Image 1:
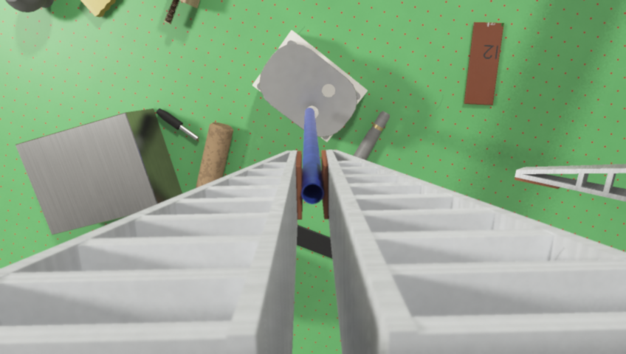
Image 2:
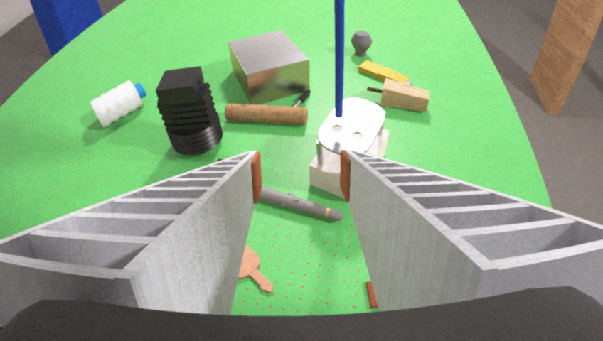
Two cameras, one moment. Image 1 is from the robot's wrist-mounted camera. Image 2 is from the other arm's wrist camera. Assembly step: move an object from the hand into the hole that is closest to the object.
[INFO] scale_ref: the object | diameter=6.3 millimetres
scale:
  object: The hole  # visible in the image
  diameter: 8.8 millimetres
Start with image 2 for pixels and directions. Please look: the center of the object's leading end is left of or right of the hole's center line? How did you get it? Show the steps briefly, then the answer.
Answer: Tip at (338, 115), hole at (336, 128)
Gap along the axis ≈ 13.7 mm
Pushed straight in, it lands at (338, 127)
Its miss has a component of 2.0 px right
Scale that way ≈ 1.22 px/mm
Offset = 2.0 / 1.22 = 1.6 mm
Answer: Right

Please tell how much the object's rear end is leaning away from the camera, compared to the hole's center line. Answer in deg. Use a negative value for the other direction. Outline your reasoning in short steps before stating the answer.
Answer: Tip at (338, 115)
50 mm back along its center line: (339, 65)
If it were straight, that would be at (338, 63)
The difference has a component of 1.4 px closer to the camera
At about 0.83 px/mm, that's 1.4 / 0.83 = 1.7 mm
Its rear end leans asin(1.7 / 50) = 2° that way, so its tip points farther from the camera
Answer: -2

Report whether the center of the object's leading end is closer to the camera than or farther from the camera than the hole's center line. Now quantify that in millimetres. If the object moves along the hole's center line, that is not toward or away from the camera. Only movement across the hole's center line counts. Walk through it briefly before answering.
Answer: Tip at (338, 115), hole at (336, 128)
Gap along the axis ≈ 13.7 mm
Pushed straight in, it lands at (338, 127)
Its miss has a component of 1.3 px farther from the camera
Scale that way ≈ 0.88 px/mm
Offset = 1.3 / 0.88 = 1.5 mm
Answer: 1.5 mm farther
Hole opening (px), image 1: (311, 112)
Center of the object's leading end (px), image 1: (309, 112)
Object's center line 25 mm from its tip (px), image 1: (309, 118)
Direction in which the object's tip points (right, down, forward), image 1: [-0.01, -0.28, 0.96]
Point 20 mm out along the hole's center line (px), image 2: (336, 110)
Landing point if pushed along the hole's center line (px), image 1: (310, 109)
